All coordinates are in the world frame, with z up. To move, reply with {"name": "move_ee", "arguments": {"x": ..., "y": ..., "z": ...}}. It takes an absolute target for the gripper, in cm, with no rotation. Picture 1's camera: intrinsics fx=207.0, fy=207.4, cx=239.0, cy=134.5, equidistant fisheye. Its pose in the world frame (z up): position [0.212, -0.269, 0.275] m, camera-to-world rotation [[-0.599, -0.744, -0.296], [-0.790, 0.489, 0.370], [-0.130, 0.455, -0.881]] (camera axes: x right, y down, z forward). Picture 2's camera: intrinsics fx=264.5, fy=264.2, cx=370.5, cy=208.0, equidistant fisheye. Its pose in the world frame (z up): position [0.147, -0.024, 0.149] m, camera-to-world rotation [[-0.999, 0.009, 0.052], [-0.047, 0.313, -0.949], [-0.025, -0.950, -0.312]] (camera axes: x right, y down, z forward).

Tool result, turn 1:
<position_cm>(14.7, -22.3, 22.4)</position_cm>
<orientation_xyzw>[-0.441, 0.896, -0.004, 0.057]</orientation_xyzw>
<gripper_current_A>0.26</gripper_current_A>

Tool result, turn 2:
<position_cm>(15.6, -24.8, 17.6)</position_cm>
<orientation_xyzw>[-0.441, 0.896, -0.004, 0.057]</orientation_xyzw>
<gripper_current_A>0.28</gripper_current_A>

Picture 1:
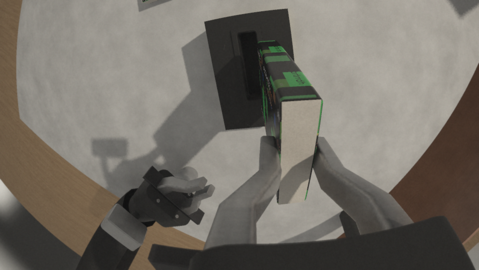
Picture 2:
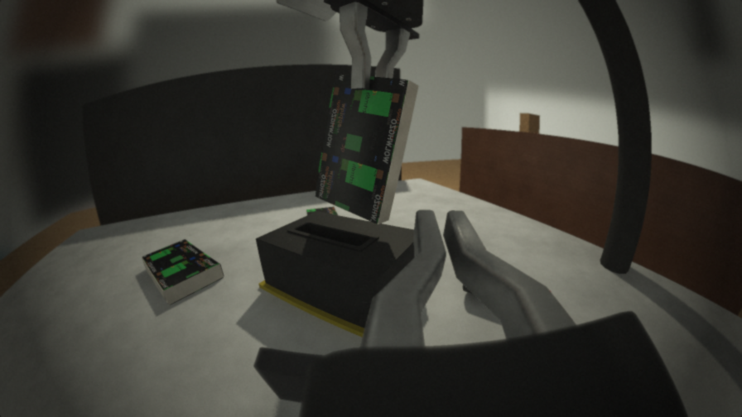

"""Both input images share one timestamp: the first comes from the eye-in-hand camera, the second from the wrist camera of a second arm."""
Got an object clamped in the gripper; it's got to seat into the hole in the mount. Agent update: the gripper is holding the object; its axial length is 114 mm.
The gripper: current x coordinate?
15.6
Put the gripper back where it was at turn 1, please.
{"name": "move_ee", "arguments": {"x": 14.7, "y": -22.3, "z": 22.4}}
